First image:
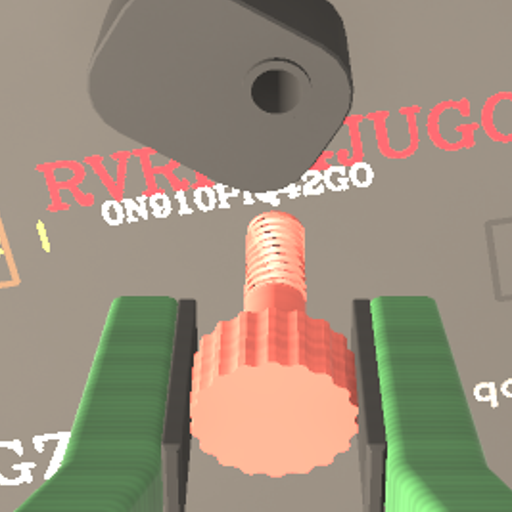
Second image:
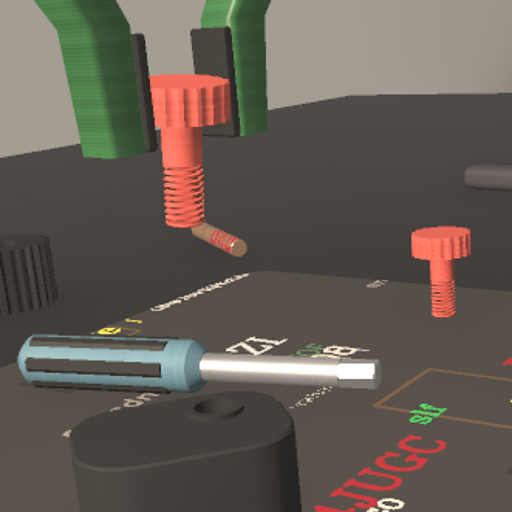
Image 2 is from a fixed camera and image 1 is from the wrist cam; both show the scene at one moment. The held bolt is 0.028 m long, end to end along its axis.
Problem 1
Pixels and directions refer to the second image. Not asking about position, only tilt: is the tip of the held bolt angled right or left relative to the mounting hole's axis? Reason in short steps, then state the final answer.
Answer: Tip at (185, 222)
20 mm back along its center line: (180, 122)
If it were straight, that would be at (173, 121)
The difference has a component of 6.9 px right
At about 5.22 px/mm, that's 6.9 / 5.22 = 1.3 mm
Its back end leans asin(1.3 / 20) = 4° that way, so its tip points left
Final answer: Left
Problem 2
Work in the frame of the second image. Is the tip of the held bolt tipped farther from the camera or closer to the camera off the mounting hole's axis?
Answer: Farther
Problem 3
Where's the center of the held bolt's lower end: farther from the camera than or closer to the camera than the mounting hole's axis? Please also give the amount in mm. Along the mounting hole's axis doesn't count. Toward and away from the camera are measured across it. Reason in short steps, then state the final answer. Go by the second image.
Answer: The second image: tip at (185, 222), mounting hole at (214, 406)
The first image: tip at (275, 231), mounting hole at (276, 91)
Let g be the gap along the axis, d the offset away from the second image's camera, and s the offset to the right in the second image
s ≈ -1.8 mm
In the second image it looks 37.1 mm out along the axis: 0.94 g + 0.35 d = 37.1
In the first image it looks 18.5 mm out along the axis: 0.53 g - 0.65 d + 0.54 s = 18.5
Solving: g = 38.8 mm, d = 1.7 mm
Final answer: 1.7 mm farther
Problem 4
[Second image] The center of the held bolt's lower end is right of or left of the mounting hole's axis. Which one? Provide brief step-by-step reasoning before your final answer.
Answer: Tip at (185, 222), mounting hole at (214, 406)
Gap along the axis ≈ 38.8 mm
Pushed straight in, it lands at (205, 403)
Its miss has a component of 8.7 px left
Scale that way ≈ 4.77 px/mm
Offset = 8.7 / 4.77 = 1.8 mm
Final answer: Left
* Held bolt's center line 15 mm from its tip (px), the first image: (274, 324)
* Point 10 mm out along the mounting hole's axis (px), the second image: (209, 361)
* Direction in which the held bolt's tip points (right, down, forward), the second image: [-0.01, 0.92, 0.40]
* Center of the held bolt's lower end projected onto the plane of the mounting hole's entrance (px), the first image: (275, 78)
